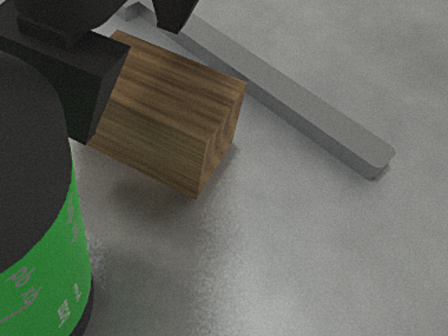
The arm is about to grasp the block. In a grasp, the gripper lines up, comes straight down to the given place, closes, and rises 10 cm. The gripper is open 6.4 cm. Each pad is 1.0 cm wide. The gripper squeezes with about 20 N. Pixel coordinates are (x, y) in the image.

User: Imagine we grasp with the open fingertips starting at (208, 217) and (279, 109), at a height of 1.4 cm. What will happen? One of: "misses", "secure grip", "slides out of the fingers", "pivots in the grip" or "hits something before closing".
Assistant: slides out of the fingers
